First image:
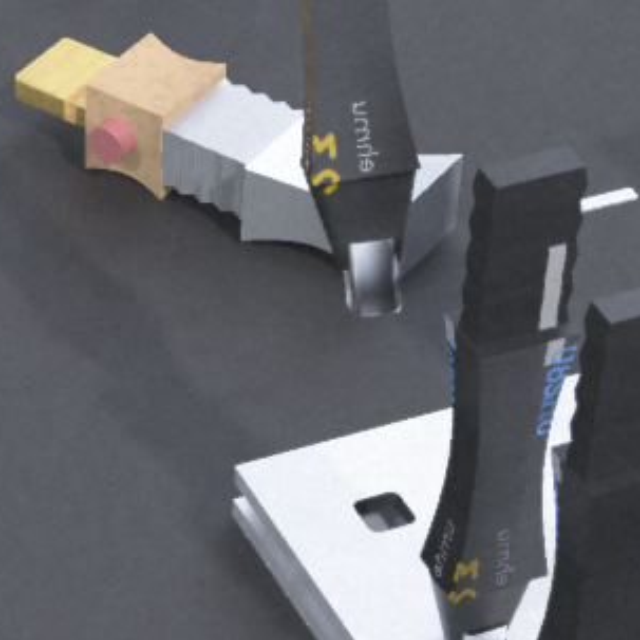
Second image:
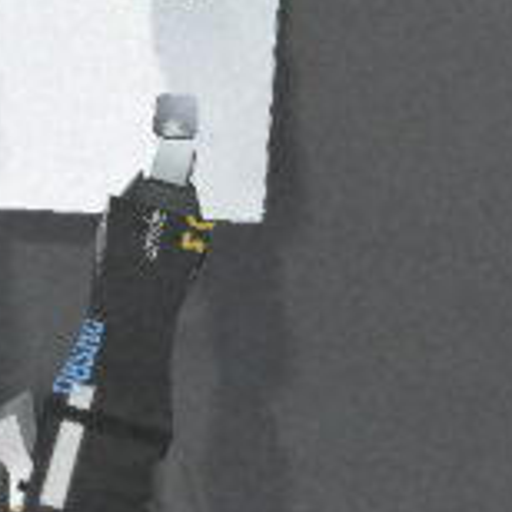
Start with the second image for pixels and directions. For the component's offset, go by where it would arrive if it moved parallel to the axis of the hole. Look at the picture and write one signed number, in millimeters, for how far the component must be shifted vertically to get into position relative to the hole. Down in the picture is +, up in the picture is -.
-1.3 mm

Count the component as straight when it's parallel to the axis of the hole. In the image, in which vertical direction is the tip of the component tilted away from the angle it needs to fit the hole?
Up

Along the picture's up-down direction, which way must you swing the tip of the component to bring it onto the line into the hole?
Downward

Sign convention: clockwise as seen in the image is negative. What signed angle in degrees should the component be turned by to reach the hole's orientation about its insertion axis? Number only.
15

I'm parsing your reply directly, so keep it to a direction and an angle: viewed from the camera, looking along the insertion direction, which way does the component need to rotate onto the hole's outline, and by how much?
counterclockwise 15°

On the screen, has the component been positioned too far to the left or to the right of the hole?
It has been positioned too far to the right.

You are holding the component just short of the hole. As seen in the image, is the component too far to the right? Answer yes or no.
Yes
